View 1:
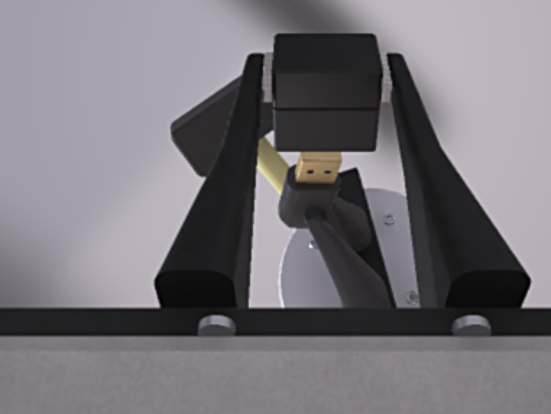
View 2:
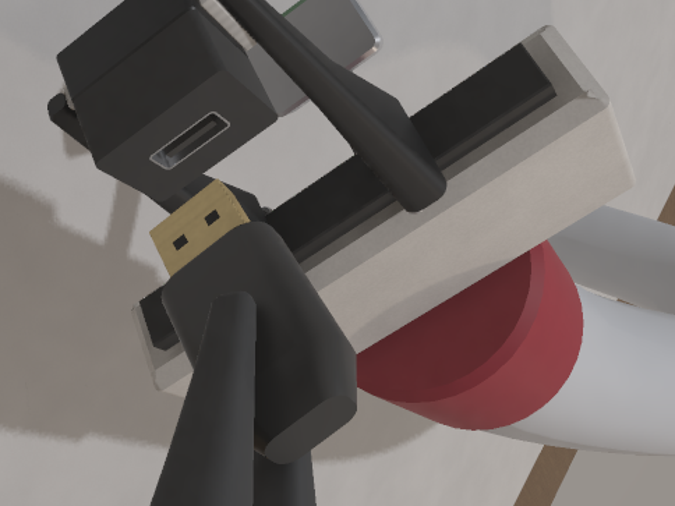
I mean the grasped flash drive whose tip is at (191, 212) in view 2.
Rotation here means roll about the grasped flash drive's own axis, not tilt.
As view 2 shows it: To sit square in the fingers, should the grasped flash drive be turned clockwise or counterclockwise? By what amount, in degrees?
5° clockwise
